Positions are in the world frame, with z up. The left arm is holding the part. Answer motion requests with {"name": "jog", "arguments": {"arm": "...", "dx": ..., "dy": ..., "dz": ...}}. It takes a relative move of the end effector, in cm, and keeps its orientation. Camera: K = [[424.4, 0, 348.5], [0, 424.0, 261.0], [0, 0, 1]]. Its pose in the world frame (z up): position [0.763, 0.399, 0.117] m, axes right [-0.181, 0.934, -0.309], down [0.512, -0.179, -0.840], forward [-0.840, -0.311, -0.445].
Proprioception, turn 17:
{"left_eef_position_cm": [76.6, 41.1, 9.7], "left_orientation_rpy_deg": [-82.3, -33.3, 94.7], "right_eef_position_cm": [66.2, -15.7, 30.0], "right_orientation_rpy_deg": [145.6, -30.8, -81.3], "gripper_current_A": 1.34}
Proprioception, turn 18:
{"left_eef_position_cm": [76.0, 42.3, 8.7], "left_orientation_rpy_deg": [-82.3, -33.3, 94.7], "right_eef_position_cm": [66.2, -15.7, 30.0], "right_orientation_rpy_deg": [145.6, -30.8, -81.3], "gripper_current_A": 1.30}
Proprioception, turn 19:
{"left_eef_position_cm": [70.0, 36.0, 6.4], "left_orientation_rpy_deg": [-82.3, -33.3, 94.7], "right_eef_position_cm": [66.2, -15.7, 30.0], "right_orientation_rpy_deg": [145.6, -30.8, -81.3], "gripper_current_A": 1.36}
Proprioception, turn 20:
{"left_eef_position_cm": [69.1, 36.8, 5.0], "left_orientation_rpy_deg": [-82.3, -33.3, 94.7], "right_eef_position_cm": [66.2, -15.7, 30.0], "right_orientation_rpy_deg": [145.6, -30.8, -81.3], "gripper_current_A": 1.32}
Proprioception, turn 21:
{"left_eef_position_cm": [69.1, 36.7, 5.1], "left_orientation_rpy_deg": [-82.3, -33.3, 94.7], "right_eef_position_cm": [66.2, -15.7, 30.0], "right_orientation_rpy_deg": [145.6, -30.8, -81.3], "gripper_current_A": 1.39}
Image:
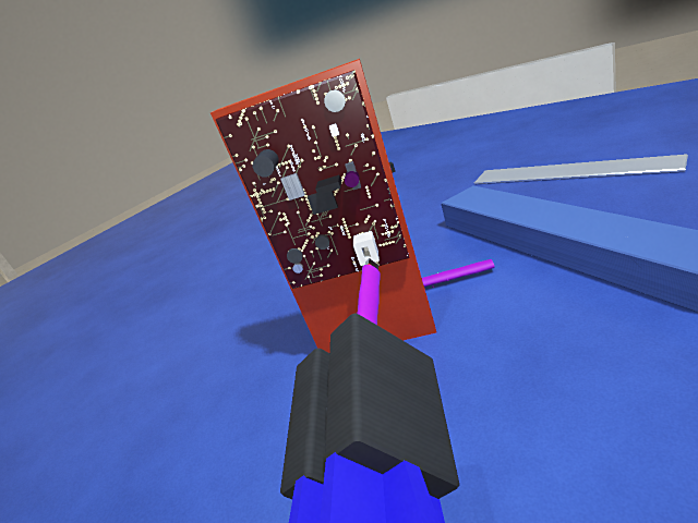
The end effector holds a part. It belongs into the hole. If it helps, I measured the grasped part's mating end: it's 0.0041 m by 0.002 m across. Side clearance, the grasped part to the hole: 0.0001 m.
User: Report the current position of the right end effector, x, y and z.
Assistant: [66.2, -15.7, 30.0]
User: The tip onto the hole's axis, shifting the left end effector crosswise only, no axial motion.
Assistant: {"name": "jog", "arguments": {"arm": "left", "dx": 0.0, "dy": -0.2, "dz": -0.1}}
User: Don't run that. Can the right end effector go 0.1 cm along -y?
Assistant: {"name": "jog", "arguments": {"arm": "right", "dx": 0.0, "dy": -0.1, "dz": 0.0}}
